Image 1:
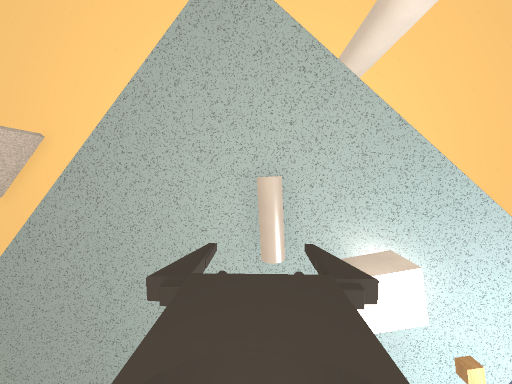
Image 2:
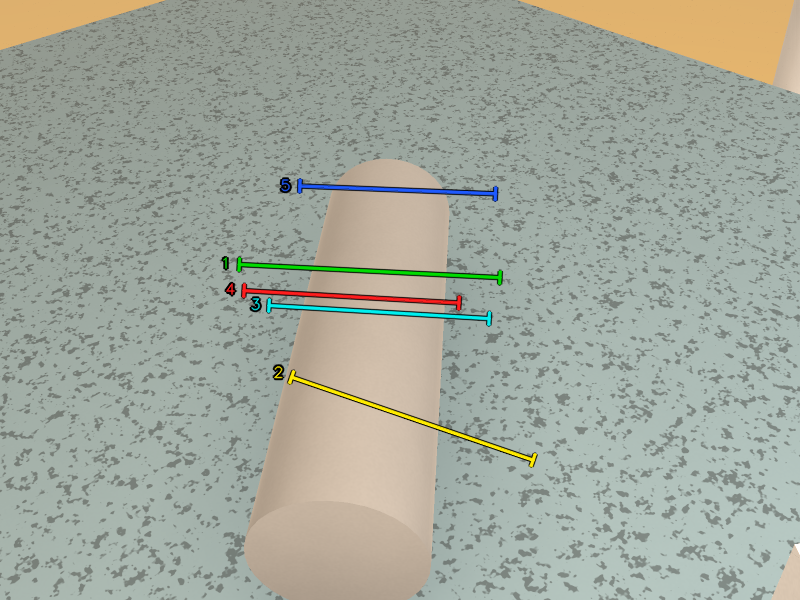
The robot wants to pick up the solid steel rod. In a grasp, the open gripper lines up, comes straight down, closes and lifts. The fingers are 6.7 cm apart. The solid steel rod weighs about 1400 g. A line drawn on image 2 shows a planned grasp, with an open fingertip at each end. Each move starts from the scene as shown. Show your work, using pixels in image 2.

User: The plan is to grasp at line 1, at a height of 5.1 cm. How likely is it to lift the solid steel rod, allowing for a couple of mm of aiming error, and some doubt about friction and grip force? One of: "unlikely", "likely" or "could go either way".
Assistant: Open fingertips: (239, 264) and (499, 277)
Way in: clear.
Between the pads: nothing. They close 1.0 cm short of it.
Answer: unlikely

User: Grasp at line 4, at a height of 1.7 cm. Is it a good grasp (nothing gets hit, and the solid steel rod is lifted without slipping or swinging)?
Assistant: Open fingertips: (244, 290) and (458, 303)
Way in: clear.
The fingers overlap it by 2.4 cm from their tips.
Width at the pads: 4.1 cm
Once gripped, the pads press on it about 5° from head-on.
Weight: about 1400 g
Center of mass: (368, 348), 2.6 cm horizontally from the middle of where it's gripped
That's more twist than the pads can resist.
Answer: No
